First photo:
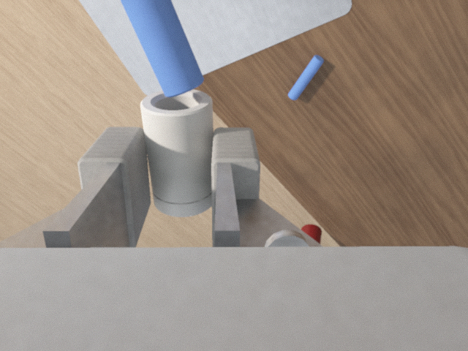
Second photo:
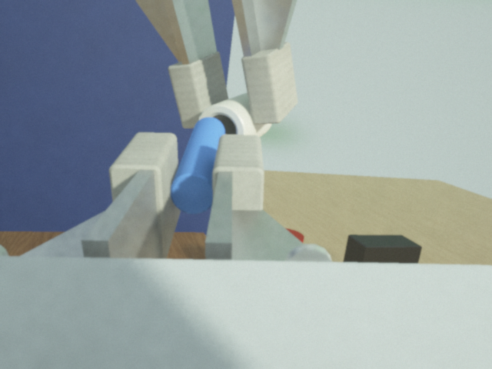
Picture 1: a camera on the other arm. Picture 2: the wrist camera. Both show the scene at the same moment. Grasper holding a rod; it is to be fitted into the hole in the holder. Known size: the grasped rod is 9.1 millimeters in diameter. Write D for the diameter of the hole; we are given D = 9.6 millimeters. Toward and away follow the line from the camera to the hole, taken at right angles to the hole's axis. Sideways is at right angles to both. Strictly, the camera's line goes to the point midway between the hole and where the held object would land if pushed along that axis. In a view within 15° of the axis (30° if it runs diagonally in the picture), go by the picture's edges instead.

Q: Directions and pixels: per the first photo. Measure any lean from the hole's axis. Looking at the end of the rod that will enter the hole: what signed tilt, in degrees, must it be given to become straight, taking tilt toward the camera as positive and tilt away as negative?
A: -9°

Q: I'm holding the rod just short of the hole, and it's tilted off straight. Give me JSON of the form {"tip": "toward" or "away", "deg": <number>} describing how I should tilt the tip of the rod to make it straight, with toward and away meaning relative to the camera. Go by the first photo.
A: {"tip": "away", "deg": 9}

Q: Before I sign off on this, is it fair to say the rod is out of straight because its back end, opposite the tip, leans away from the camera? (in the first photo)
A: Yes

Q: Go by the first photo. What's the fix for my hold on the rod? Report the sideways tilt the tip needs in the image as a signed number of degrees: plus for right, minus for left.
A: -20°

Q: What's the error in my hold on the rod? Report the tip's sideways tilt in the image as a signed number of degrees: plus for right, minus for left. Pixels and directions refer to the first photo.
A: 20°

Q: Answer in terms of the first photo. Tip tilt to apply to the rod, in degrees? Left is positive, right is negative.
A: +20°

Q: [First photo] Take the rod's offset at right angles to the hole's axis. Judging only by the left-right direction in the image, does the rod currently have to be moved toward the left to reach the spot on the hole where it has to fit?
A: Yes

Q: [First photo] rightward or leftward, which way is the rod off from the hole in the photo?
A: rightward

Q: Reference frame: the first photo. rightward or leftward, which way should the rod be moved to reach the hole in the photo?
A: leftward

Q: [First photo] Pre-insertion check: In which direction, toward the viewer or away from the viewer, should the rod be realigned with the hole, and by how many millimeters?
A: Away from the viewer, 0.8 mm

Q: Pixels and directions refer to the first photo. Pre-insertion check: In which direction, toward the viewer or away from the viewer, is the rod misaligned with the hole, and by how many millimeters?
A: Toward the viewer, 0.8 mm

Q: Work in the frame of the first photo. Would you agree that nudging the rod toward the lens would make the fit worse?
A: Yes
